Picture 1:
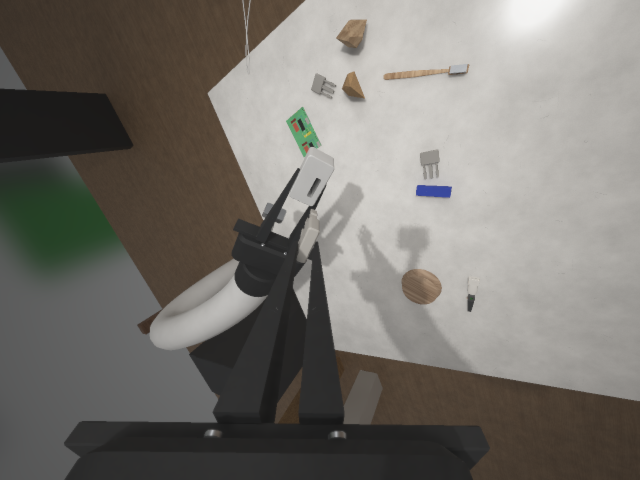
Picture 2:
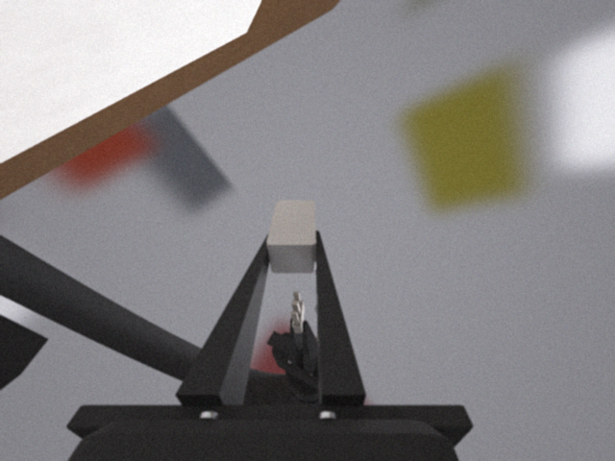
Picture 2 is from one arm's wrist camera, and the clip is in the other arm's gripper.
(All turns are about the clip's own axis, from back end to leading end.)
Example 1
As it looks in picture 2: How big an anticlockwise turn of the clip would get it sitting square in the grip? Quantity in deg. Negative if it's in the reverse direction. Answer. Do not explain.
-23
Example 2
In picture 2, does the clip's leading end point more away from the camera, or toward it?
toward
